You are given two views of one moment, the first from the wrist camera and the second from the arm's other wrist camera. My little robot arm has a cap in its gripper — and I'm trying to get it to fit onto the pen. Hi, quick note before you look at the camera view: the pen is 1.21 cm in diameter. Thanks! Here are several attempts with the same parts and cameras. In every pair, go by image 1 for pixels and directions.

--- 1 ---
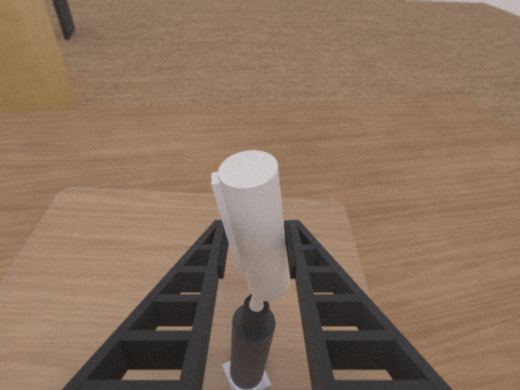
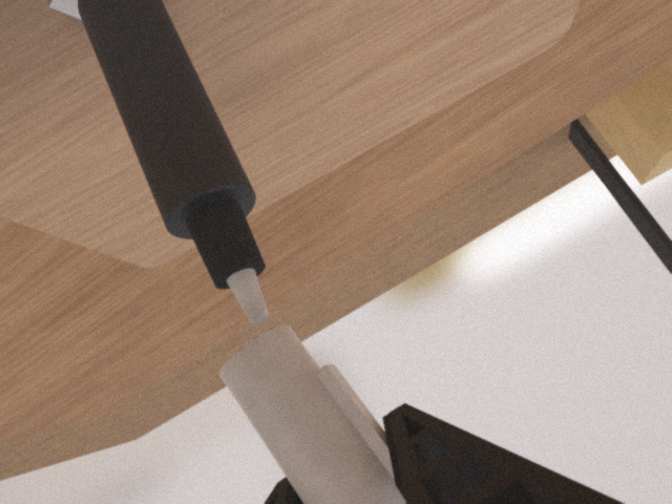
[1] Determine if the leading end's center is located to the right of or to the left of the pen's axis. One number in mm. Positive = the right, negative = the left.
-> 3.6

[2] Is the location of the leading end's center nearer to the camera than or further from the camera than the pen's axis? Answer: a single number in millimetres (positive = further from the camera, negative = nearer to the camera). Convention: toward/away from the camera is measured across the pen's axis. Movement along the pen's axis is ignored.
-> 2.5
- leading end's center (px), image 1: (269, 282)
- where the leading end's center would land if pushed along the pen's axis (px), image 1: (267, 288)
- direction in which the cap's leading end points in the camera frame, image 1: [0.13, 0.71, 0.70]

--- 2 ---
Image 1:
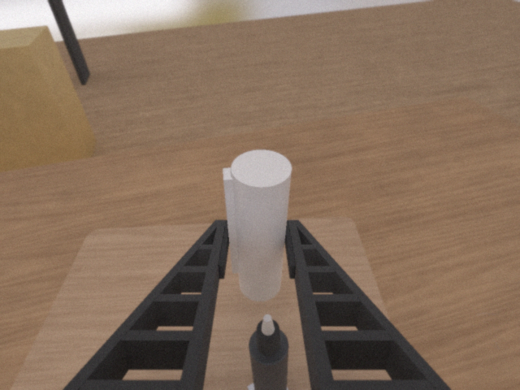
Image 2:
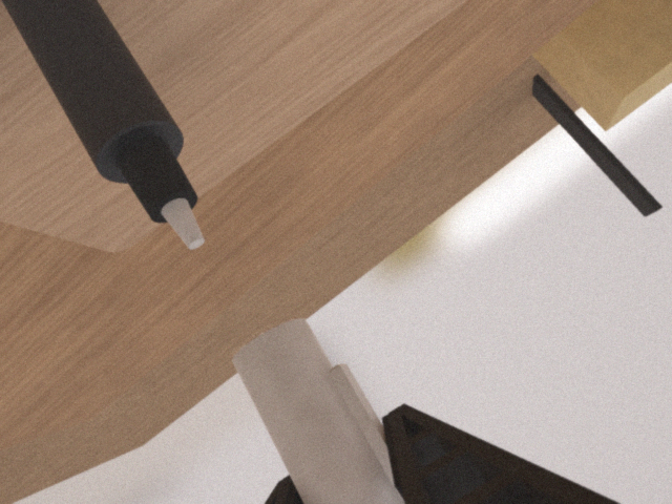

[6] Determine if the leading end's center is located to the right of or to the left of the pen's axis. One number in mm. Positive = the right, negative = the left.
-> -2.4

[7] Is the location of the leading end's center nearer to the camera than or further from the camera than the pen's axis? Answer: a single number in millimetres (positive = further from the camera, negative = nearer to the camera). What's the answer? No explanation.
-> 0.9
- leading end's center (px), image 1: (260, 283)
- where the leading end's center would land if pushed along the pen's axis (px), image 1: (262, 316)
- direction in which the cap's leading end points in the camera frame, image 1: [0.00, 0.71, 0.70]

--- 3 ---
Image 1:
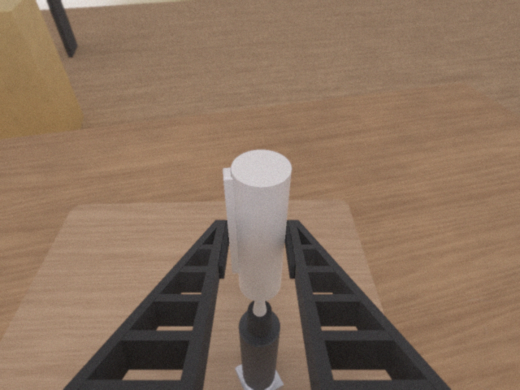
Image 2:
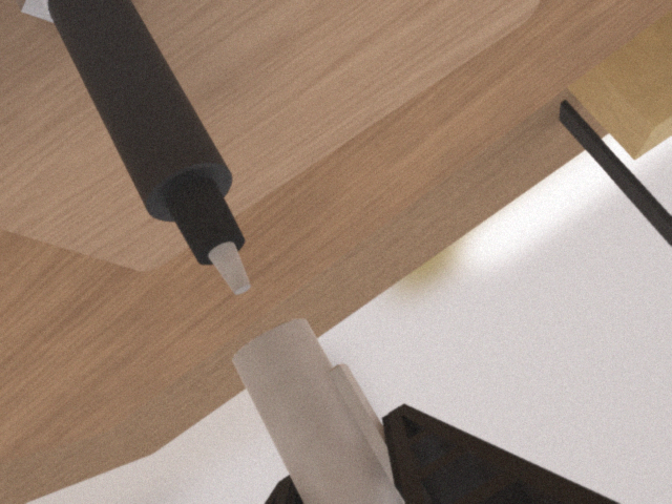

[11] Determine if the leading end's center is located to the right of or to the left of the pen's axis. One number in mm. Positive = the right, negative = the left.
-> 0.0

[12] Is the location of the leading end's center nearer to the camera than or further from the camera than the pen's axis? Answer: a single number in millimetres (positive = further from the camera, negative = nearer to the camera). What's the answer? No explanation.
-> 0.0
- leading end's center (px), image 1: (260, 283)
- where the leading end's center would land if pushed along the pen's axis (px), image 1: (259, 298)
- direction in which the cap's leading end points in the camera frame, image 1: [0.00, 0.71, 0.70]
